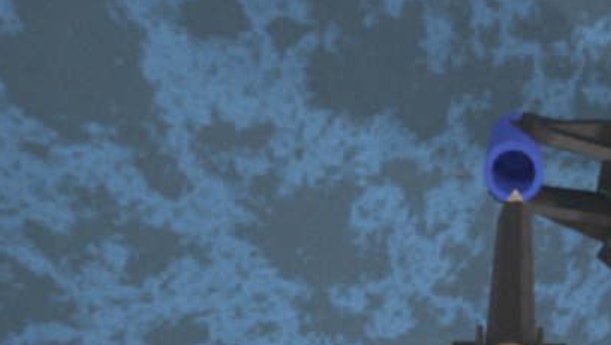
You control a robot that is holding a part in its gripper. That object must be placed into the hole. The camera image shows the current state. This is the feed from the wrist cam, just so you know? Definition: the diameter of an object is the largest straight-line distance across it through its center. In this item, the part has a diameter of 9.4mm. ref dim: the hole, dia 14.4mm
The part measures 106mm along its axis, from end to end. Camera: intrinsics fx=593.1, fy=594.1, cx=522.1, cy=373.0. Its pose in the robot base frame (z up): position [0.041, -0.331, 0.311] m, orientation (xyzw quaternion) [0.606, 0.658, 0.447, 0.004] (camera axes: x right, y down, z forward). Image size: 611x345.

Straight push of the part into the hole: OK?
Yes. It's lined up and straight, so slide it straight in.

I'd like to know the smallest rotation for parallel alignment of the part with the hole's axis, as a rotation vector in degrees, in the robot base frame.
[0, 0, 0]

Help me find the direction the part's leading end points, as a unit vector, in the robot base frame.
[0.00, 0.56, -0.83]

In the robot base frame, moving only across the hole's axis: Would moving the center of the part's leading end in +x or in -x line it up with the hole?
-x

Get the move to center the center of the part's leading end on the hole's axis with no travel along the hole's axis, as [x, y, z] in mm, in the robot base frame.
[-1.4, -1.0, -0.7]
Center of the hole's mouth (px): [513, 172]
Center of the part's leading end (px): [515, 191]
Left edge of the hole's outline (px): [491, 171]
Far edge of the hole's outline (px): [512, 195]
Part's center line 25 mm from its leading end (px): [514, 220]
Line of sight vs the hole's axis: 16°
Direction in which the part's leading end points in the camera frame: [0.00, -0.56, 0.83]
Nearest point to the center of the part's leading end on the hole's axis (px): [512, 186]
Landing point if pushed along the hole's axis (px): [515, 178]
